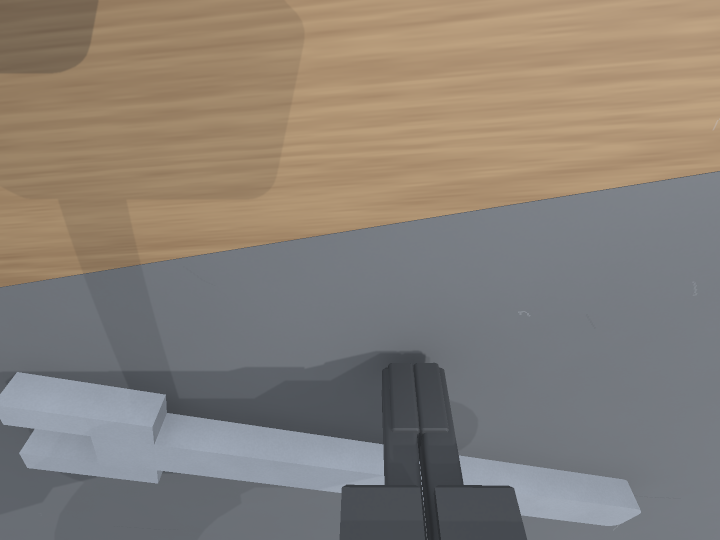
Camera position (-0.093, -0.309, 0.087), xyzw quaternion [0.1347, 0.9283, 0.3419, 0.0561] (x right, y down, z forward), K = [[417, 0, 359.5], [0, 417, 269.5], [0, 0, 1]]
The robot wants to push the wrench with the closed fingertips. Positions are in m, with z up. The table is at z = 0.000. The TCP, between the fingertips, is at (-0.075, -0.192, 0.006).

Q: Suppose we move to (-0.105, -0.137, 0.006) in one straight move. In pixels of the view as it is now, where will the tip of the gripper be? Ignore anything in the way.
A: (515, 444)

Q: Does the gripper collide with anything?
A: No
